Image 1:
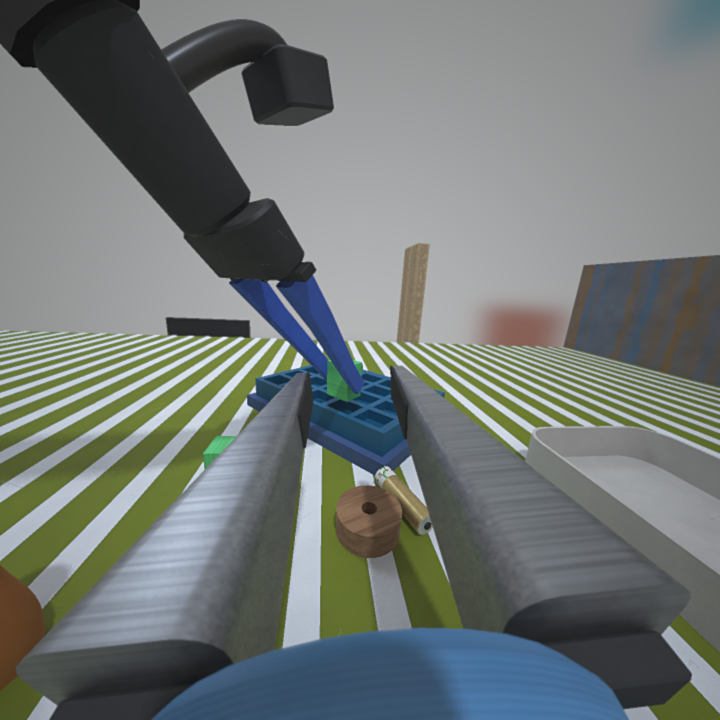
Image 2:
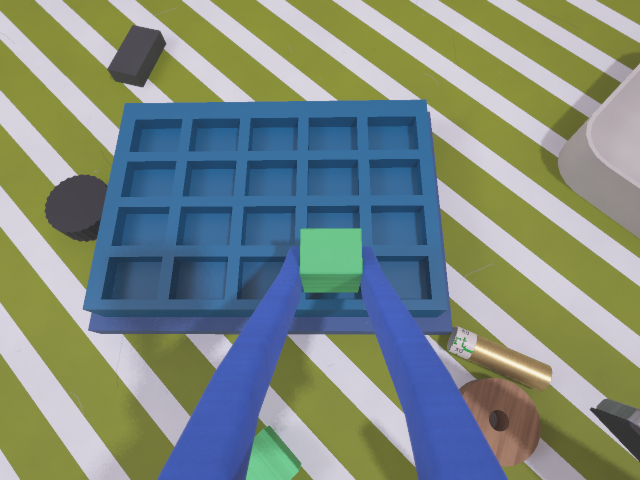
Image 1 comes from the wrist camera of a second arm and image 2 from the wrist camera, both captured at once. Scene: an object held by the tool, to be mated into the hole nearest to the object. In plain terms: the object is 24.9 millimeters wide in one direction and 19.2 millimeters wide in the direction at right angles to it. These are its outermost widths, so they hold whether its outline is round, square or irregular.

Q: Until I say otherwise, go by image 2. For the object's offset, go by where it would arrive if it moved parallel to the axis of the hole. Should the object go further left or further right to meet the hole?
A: right
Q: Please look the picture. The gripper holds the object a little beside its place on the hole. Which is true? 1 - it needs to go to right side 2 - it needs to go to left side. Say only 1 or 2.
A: 1
